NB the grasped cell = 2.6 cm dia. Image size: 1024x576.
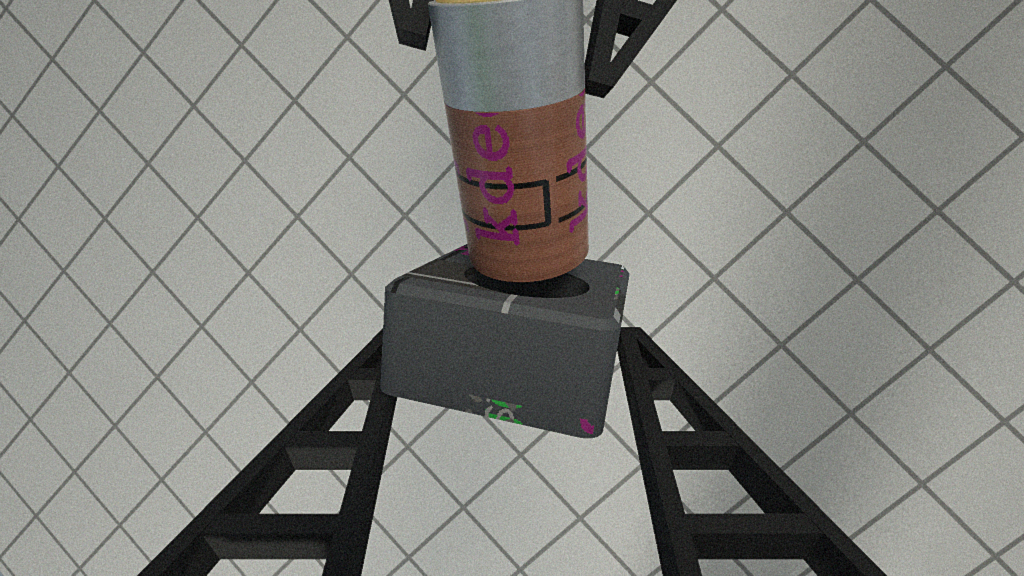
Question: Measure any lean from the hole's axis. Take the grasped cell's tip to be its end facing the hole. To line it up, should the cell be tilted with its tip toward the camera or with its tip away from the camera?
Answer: Tilt it 18.8° with its tip toward the camera.
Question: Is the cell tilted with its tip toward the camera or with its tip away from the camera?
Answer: It's tilted 18.8° with its tip away from the camera.
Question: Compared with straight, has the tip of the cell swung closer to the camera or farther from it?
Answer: farther
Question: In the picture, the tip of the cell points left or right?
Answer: right
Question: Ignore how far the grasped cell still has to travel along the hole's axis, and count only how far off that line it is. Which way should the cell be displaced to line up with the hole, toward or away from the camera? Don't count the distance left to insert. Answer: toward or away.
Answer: toward
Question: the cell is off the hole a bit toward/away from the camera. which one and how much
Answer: away, 5 mm
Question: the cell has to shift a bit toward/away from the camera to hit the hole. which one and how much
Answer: toward, 5 mm
